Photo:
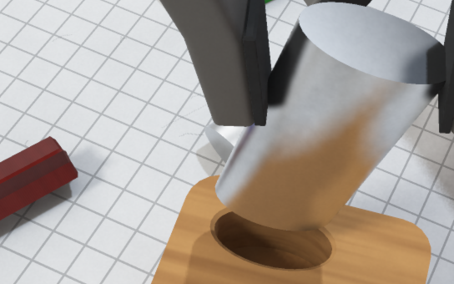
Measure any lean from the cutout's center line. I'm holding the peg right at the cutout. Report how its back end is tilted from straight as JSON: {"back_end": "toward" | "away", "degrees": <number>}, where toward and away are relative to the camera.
{"back_end": "toward", "degrees": 3}
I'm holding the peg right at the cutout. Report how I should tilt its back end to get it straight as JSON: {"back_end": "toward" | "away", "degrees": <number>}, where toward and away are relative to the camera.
{"back_end": "away", "degrees": 3}
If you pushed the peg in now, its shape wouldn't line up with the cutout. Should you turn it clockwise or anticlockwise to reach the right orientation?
Turn it clockwise.
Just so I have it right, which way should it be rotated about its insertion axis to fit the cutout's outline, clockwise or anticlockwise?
Clockwise
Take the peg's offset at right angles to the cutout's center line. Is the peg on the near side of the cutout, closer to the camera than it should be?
No
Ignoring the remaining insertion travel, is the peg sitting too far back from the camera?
Yes.
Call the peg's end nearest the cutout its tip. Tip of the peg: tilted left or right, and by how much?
Left by 17°
